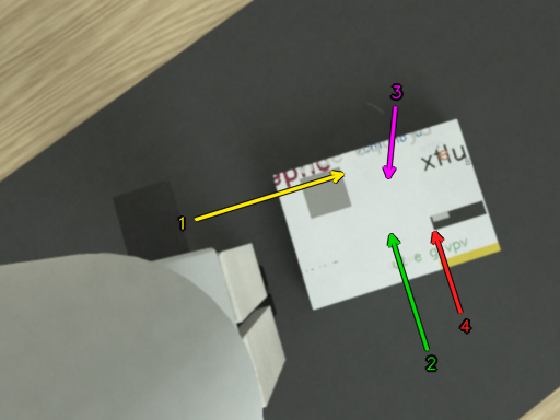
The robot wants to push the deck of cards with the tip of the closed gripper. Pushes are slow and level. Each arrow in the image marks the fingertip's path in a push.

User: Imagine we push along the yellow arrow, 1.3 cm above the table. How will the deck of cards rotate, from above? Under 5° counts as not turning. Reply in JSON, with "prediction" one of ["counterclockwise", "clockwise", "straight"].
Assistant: {"prediction": "clockwise"}
